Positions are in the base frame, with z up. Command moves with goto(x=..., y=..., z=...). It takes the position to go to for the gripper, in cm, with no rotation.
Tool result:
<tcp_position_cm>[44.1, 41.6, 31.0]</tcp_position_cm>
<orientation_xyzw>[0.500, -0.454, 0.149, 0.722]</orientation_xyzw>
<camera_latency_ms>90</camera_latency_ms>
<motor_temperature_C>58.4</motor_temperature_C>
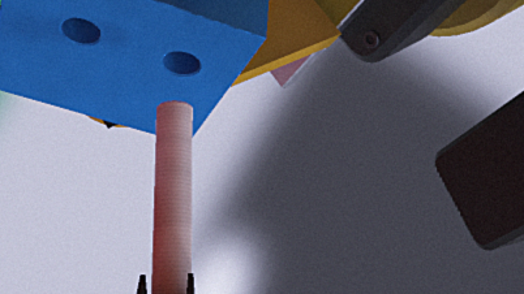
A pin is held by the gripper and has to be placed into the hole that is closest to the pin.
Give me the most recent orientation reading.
[0.500, -0.454, 0.149, 0.722]

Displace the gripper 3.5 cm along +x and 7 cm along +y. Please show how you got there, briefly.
Now at [44.1, 41.6, 31.0]
Move by [3.5, 7.0, 0.0]
x: 44.1 + 3.5 = 47.6
y: 41.6 + 7.0 = 48.6
z: 31.0 + 0.0 = 31.0
=> goto(x=47.6, y=48.6, z=31.0)
